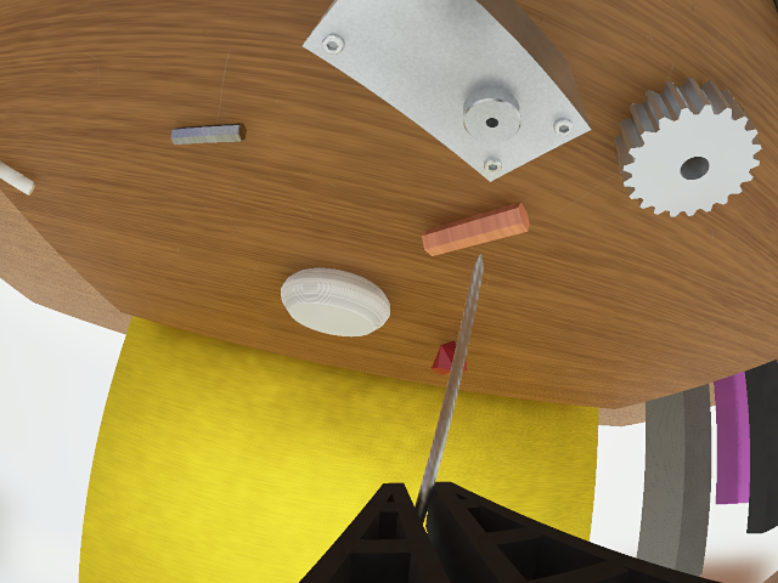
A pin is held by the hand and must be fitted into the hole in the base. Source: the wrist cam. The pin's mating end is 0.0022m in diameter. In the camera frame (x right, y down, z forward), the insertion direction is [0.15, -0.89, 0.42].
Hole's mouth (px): x=492, y=122
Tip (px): x=480, y=254
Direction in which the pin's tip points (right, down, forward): [0.27, -0.86, 0.43]
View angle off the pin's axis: 56°
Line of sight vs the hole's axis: 39°
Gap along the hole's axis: 31.4 mm
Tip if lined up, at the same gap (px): x=494, y=228
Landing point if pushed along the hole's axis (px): x=482, y=150
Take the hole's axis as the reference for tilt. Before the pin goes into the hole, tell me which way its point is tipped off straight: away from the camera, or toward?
Away
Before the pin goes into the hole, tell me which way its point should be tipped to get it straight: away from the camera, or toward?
Toward
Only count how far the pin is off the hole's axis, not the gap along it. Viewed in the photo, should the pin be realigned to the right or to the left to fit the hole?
Right
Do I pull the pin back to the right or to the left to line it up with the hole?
right
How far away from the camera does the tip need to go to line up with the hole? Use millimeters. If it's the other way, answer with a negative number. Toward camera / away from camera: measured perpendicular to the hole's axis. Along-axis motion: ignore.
-9.3
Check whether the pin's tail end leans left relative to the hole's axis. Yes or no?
Yes
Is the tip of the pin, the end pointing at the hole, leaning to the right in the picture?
Yes
